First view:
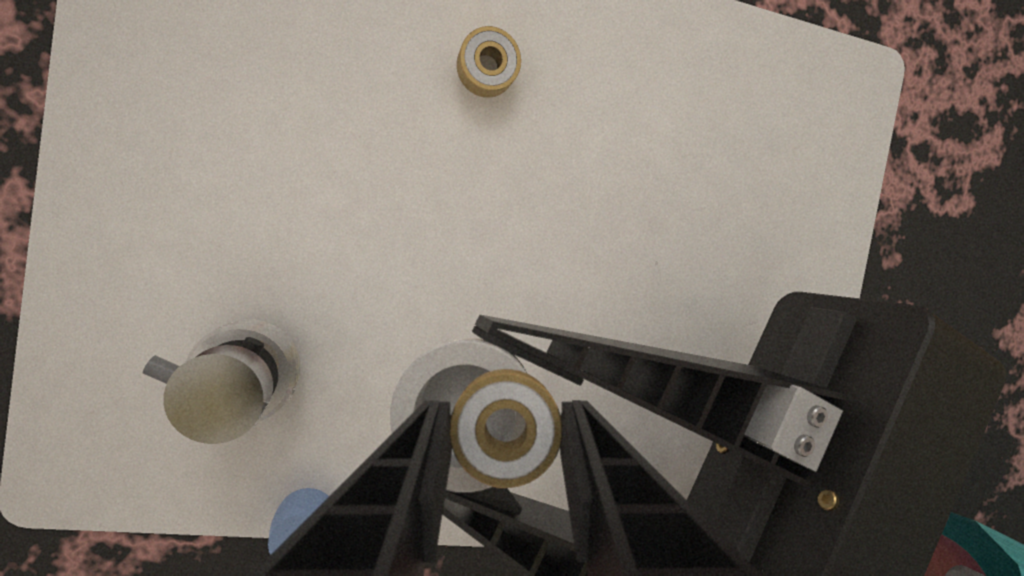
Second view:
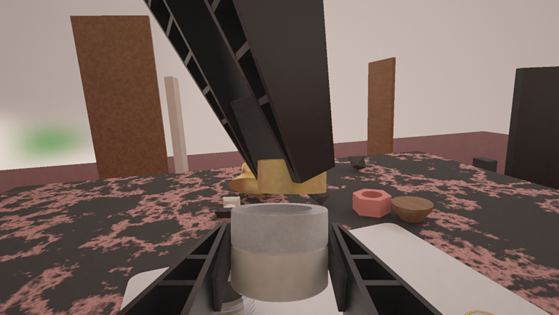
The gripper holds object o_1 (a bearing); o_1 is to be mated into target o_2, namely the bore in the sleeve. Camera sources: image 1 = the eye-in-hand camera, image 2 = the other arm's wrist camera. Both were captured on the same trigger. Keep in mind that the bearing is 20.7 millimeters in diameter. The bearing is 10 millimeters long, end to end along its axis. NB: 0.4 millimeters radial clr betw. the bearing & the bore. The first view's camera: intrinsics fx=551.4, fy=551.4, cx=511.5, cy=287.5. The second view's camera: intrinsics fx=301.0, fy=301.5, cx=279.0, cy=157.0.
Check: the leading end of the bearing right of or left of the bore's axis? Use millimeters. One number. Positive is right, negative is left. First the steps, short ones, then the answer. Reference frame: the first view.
Leading end at [506, 421], bore at [464, 416]
Gap along the axis ≈ 5.8 mm
Pushed straight in, it lands at [506, 416]
Its miss has a component of 41.4 px right
Scale that way ≈ 4.79 px/mm
Offset = 41.4 / 4.79 = 8.6 mm
So: 8.6
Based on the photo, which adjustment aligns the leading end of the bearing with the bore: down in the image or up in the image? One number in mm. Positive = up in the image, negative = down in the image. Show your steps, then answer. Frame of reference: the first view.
Leading end at [506, 421], bore at [464, 416]
Gap along the axis ≈ 5.8 mm
Pushed straight in, it lands at [506, 416]
Its miss has a component of 0.6 px down in the image
Scale that way ≈ 4.85 px/mm
Offset = 0.6 / 4.85 = 0.1 mm
So: 0.1
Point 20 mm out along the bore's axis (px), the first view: [455, 434]
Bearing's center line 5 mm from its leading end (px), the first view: [506, 425]
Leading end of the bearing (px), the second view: [291, 191]
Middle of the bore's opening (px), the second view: [279, 207]
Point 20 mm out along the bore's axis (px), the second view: [279, 146]
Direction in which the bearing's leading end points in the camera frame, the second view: [0.00, 1.00, -0.05]
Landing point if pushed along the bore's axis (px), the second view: [291, 210]
